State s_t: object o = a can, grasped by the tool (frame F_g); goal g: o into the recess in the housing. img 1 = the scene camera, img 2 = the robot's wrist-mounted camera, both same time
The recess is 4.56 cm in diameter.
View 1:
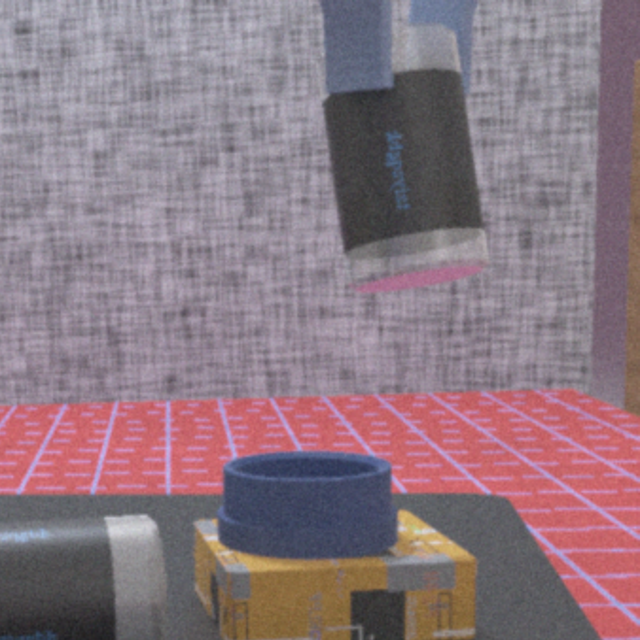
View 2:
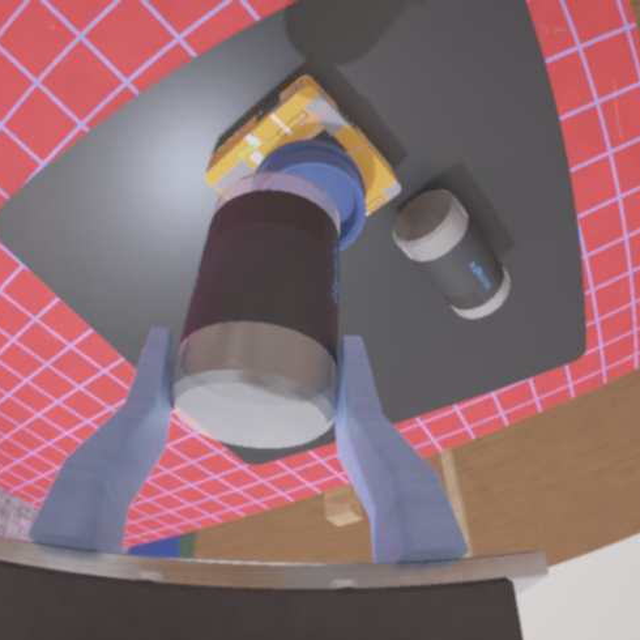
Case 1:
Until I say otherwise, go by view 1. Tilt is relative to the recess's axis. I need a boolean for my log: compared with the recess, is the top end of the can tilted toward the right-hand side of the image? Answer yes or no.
no
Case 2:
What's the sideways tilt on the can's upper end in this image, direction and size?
Left, 8°
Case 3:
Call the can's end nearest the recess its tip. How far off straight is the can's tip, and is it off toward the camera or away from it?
10°, toward the camera
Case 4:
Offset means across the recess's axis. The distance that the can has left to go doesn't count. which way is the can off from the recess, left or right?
right
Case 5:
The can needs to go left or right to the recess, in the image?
Left
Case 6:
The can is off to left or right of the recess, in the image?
Right
